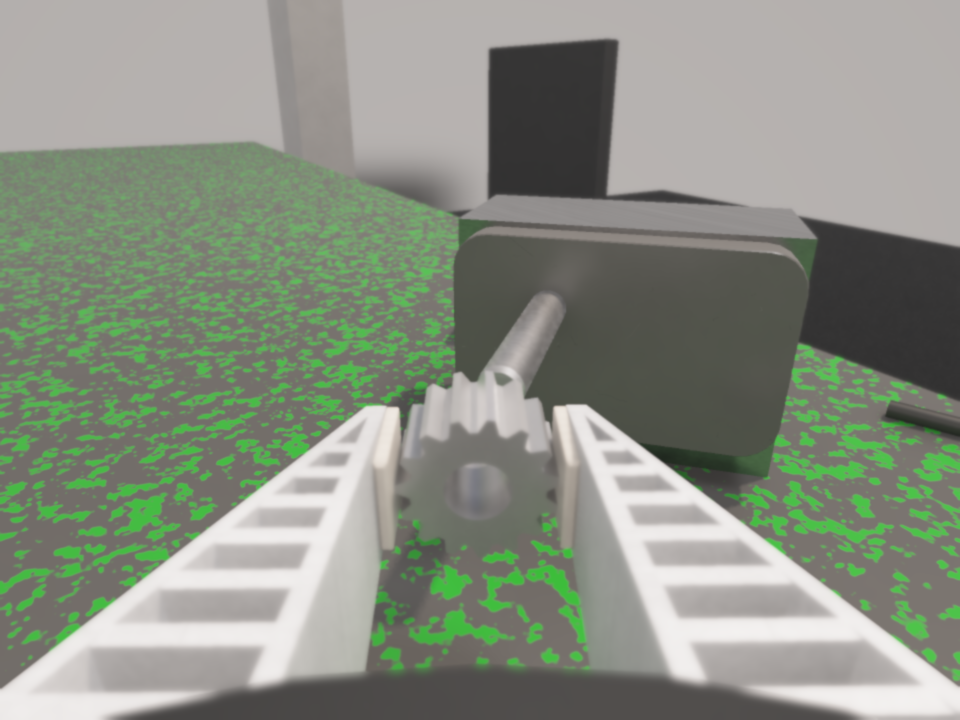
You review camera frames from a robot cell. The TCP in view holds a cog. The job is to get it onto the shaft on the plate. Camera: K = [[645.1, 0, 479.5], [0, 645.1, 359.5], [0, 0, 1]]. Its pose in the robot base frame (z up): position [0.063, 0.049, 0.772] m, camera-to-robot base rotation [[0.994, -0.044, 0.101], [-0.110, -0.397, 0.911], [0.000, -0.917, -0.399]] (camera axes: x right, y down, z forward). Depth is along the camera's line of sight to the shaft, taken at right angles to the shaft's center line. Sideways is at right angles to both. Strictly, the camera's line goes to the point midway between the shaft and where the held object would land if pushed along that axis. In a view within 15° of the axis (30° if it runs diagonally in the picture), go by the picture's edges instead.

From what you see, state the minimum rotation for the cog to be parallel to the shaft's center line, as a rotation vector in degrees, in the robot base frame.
[-1, 0, -16]
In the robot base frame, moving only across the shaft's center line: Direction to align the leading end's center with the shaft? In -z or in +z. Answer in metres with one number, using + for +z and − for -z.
0.000
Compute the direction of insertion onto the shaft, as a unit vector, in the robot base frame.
[0.38, 0.92, 0.00]
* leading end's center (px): [477, 435]
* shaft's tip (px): [499, 390]
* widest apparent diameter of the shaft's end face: 39 px
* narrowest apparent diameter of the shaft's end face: 34 px
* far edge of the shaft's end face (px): [491, 405]
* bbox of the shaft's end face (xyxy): [480, 372, 518, 408]
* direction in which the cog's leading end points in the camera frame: [-0.01, -0.42, 0.91]
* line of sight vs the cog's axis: 31 deg
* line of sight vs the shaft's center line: 30 deg
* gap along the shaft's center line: 0.017 m
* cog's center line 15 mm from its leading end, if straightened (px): [447, 487]
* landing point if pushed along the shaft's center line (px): [503, 390]
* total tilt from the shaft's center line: 17 deg
